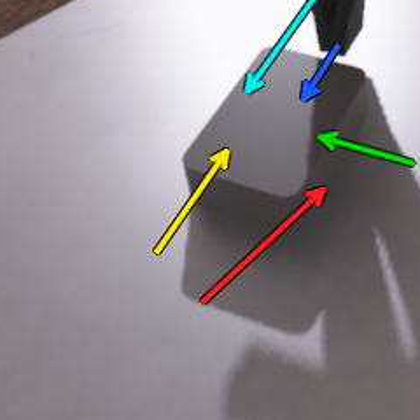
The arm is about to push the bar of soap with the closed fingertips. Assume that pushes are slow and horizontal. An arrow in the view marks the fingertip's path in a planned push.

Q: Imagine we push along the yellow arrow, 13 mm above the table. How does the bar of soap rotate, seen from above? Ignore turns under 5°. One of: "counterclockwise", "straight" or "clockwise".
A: clockwise
